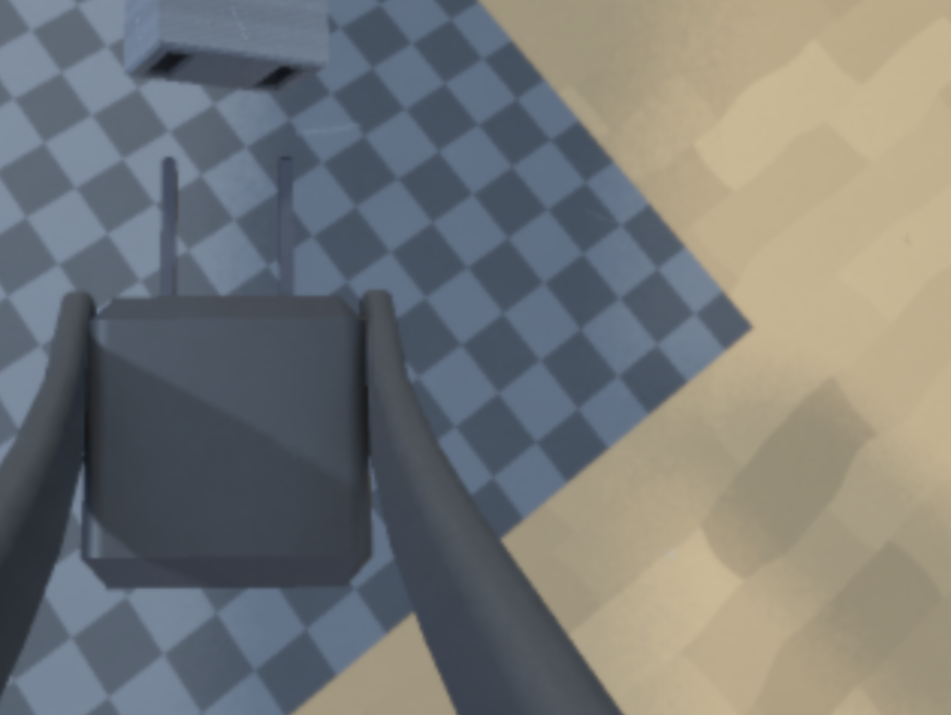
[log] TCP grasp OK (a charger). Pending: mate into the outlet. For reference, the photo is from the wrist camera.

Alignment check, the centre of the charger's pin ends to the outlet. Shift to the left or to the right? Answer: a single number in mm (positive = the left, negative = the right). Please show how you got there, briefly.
Leading end at [227, 163], outlet at [225, 71]
Gap along the axis ≈ 8.1 mm
Pushed straight in, it lands at [227, 93]
Its miss has a component of 2.1 px to the right
Scale that way ≈ 9.06 px/mm
Offset = 2.1 / 9.06 = 0.2 mm
Final answer: +0.2

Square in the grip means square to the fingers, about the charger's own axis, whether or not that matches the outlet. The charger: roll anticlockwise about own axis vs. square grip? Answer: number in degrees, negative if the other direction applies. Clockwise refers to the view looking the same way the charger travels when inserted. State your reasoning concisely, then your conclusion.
Across its leading end, its midline runs from [163, 164] to [291, 163]
Square in the fingers, that would run from [163, 164] to [291, 163]
So it's rolled about 0°
Final answer: 0

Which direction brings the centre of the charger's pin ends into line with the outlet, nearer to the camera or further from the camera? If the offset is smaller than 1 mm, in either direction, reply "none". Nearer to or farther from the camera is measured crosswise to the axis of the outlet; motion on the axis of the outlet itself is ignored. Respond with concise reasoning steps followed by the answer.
Leading end at [227, 163], outlet at [225, 71]
Gap along the axis ≈ 8.1 mm
Pushed straight in, it lands at [227, 93]
Its miss has a component of 22.2 px further from the camera
Scale that way ≈ 2.78 px/mm
Offset = 22.2 / 2.78 = 8.0 mm
Final answer: Nearer

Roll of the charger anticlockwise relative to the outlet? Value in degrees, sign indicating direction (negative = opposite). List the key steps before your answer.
Across its leading end, its midline runs from [163, 164] to [291, 163]
Matched to the outlet, that would run from [167, 157] to [286, 169]
So it's rolled about 22° anticlockwise
Final answer: +22
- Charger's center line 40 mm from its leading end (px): [227, 549]
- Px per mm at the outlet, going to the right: 9.3
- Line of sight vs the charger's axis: 75°
